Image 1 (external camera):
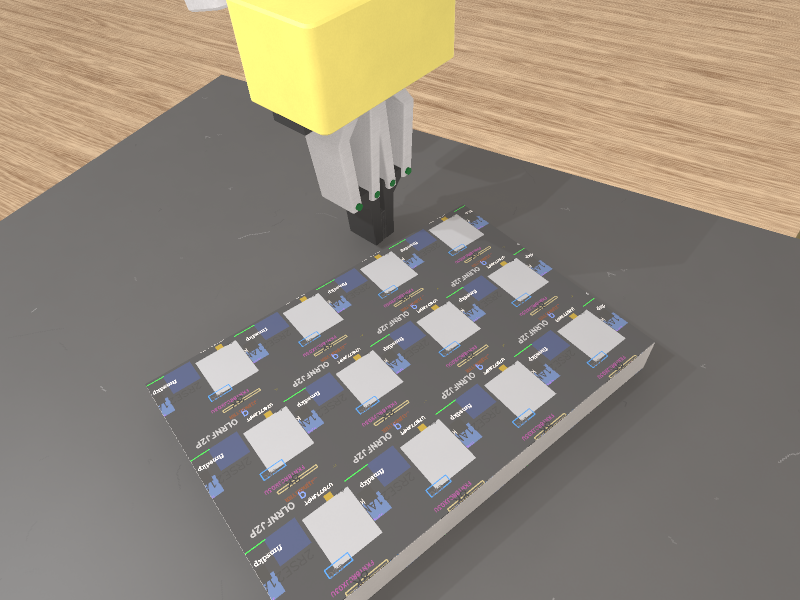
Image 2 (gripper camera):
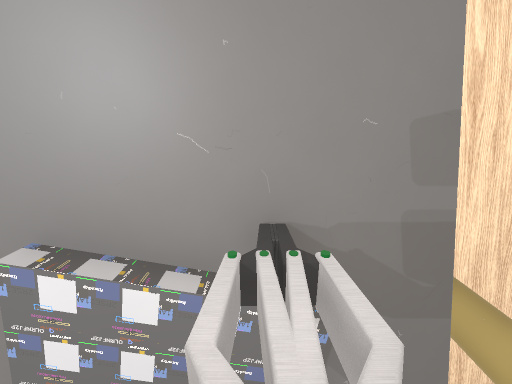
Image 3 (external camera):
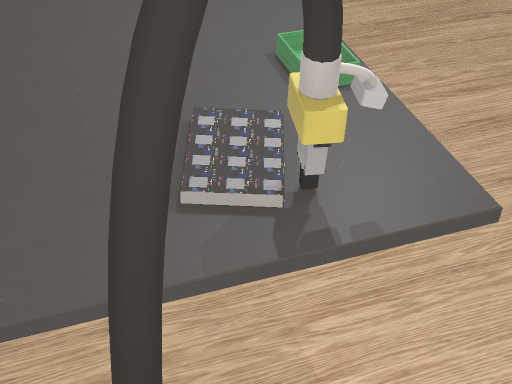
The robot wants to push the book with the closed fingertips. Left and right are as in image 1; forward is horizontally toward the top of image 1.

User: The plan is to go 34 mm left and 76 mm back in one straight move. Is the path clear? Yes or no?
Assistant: No
